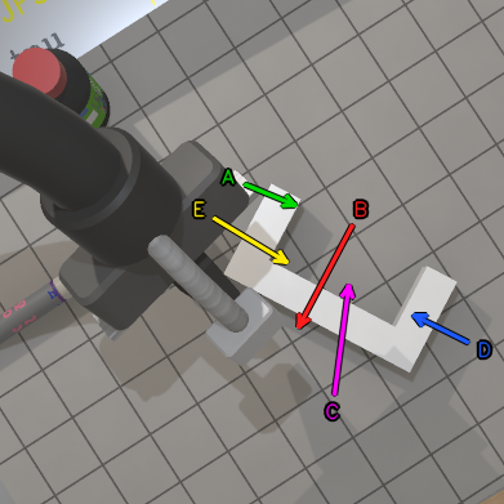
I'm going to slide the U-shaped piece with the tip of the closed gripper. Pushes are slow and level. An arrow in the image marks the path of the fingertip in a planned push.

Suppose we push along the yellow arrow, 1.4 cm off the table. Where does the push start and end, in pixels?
From [214, 218] to [286, 261]

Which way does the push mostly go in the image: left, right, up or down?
right

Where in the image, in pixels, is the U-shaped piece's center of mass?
[332, 290]

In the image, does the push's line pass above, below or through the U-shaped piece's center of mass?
Through it

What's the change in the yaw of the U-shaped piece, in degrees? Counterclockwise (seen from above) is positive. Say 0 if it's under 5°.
0
